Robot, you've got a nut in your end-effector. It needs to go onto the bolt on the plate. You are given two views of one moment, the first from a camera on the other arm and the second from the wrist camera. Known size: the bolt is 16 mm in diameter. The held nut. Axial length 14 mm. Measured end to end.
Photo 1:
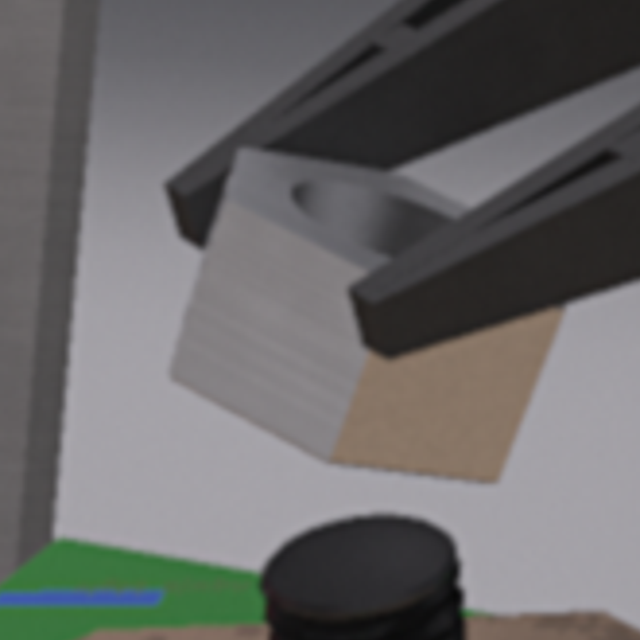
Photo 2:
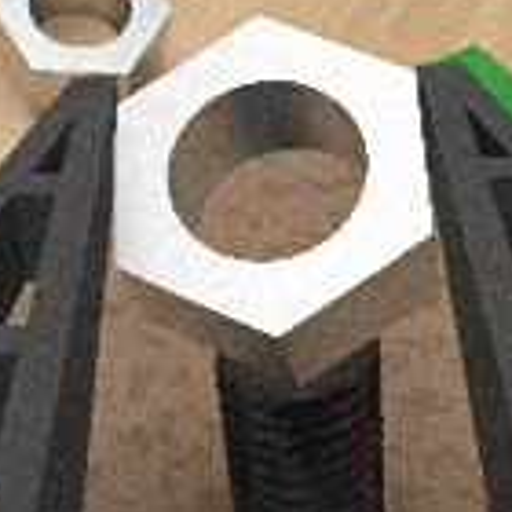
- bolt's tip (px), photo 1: (357, 558)
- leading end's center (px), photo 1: (336, 401)
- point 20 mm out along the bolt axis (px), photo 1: (327, 315)
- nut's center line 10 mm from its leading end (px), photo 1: (381, 274)
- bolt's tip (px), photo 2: (295, 337)
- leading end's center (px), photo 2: (290, 232)
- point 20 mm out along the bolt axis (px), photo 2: (283, 172)
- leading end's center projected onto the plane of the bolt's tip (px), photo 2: (298, 337)
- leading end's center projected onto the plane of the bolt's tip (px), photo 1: (355, 557)
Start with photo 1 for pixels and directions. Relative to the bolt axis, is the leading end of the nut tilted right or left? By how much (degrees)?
26.6° left
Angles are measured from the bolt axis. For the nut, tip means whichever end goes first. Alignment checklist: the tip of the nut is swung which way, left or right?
left
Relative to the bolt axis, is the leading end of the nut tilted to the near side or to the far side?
near side
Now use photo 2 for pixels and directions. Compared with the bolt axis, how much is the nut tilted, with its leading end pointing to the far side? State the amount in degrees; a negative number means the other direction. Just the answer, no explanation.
26.5
